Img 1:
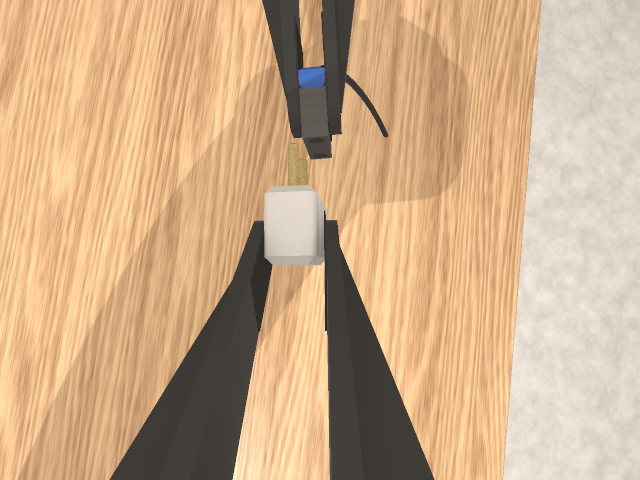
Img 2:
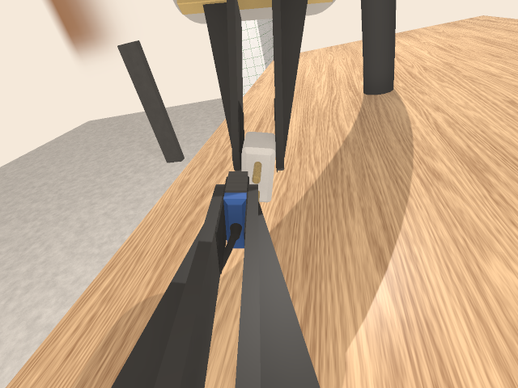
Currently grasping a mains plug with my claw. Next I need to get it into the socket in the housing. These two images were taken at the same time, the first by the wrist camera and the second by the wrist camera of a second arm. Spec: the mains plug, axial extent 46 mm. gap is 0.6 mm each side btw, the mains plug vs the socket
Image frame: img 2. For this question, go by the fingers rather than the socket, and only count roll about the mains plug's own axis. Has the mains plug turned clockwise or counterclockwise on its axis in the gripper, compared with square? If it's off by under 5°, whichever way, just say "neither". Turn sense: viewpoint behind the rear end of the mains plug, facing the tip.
Counterclockwise
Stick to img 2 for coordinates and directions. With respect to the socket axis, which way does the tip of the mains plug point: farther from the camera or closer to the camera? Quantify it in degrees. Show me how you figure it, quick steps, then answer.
Tip at (255,195)
30 mm back along its center line: (258,168)
If it were straight, that would be at (255,169)
The difference has a component of 1.5 px closer to the camera
At about 1.43 px/mm, that's 1.5 / 1.43 = 1.0 mm
Its rear end leans asin(1.0 / 30) = 2° that way, so its tip points farther from the camera
Answer: 2° farther
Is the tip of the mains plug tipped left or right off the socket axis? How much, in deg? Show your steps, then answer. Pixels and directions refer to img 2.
Tip at (255,195)
30 mm back along its center line: (258,168)
If it were straight, that would be at (255,169)
The difference has a component of 2.2 px right
At about 1.61 px/mm, that's 2.2 / 1.61 = 1.4 mm
Its rear end leans asin(1.4 / 30) = 3° that way, so its tip points left
Answer: 3° left
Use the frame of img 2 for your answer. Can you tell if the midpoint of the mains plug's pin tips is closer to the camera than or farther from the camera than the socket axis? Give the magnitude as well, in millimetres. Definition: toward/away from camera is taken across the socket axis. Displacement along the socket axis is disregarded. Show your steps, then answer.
Img 2: tip at (255,195), socket at (239,195)
Img 1: tip at (298,152), socket at (318,149)
Let g be the gap along the axis, d the offset away from img 2's camera, and s the offset to the right in img 2
s ≈ 8.4 mm
In img 2 it looks 0.5 mm out along the axis: 0.54 g - 0.84 d + 0.04 s = 0.5
In img 1 it looks 1.0 mm out along the axis: 0.95 g + 0.31 d + 0.04 s = 1.0
Solving: g = 0.6 mm, d = 0.2 mm
Answer: 0.2 mm farther
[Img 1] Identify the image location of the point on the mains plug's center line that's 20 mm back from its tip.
(298,200)
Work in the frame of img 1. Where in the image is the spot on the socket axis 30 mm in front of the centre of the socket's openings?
(322,222)
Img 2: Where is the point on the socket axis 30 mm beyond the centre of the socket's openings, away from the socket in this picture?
(242,169)
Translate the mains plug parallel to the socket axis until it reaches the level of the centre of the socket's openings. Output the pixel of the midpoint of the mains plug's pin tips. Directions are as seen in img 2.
(255,196)
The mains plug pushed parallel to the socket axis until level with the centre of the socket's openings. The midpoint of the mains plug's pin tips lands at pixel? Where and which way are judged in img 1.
(298,151)
